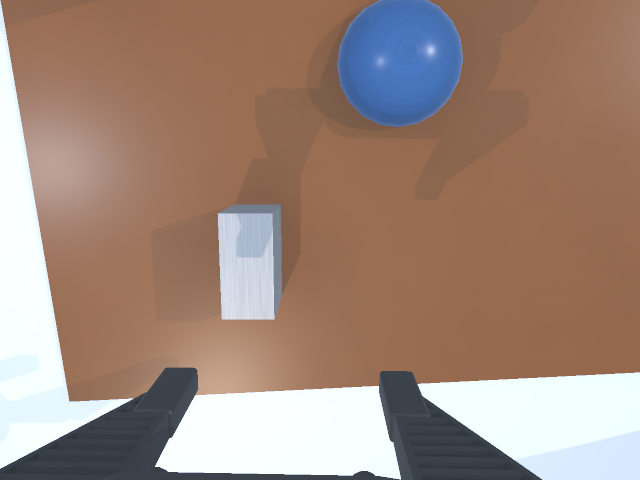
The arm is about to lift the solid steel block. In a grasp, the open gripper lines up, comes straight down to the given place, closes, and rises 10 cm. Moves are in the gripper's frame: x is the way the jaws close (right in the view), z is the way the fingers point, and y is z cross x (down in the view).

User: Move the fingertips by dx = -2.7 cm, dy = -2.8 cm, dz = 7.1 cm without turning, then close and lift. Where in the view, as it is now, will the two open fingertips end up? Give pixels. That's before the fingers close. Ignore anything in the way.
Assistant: [177, 241] and [299, 243]

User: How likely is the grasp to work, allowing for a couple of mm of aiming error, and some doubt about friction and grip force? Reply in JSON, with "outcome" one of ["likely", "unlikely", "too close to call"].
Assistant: {"outcome": "likely"}
